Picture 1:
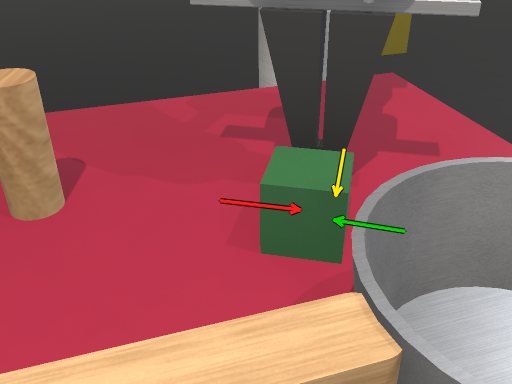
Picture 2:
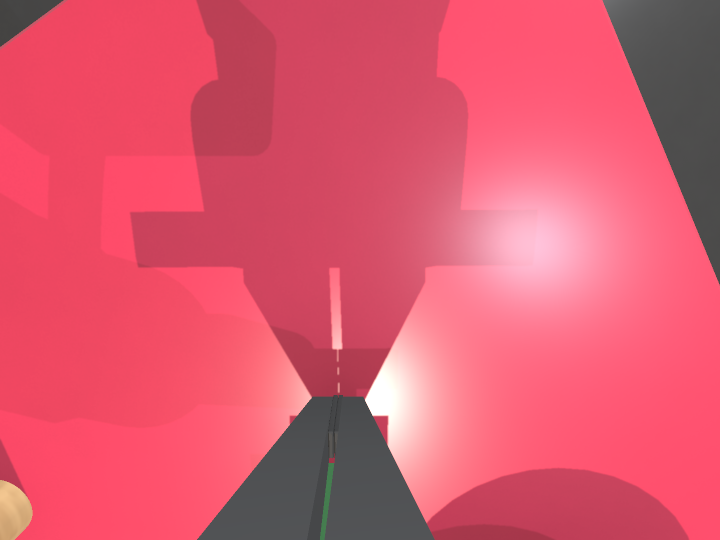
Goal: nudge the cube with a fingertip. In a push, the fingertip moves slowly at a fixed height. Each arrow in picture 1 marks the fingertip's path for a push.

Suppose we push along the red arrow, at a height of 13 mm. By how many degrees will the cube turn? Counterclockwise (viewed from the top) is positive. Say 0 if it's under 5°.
0
